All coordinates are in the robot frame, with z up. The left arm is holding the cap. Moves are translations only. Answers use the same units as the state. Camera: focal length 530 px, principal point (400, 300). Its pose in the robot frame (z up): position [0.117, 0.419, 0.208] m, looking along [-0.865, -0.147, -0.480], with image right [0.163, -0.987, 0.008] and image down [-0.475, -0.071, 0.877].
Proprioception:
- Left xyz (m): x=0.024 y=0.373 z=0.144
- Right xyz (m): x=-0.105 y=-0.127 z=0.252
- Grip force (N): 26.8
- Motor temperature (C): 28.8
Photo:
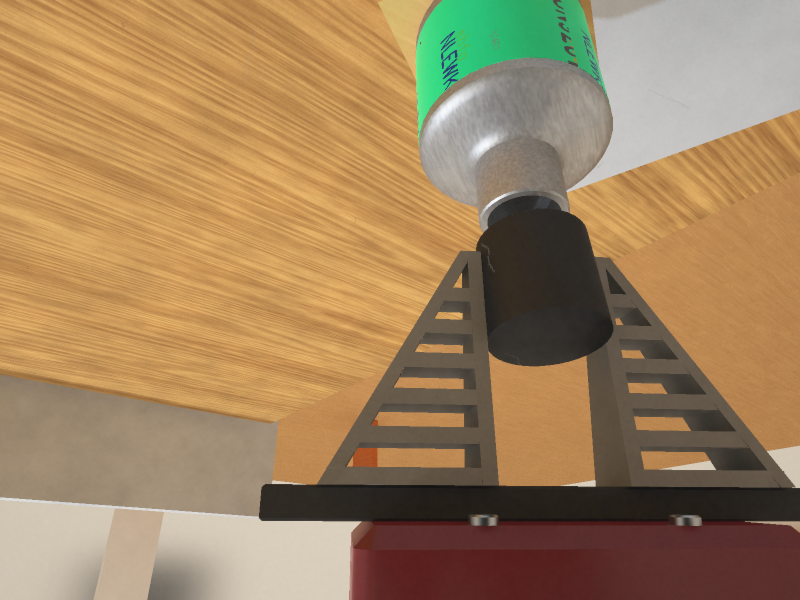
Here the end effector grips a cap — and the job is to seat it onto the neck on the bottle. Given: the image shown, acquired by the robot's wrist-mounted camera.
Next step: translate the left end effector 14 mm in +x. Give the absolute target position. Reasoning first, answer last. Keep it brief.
Now at x=0.024 y=0.373 z=0.144
Move by x=0.014 y=0.000 z=0.000
x: 0.024 + 0.014 = 0.038
y: 0.373 + 0.000 = 0.373
z: 0.144 + 0.000 = 0.144
So: x=0.038 y=0.373 z=0.144
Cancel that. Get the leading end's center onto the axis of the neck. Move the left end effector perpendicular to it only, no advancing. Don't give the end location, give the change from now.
x=-0.002 y=0.000 z=0.000
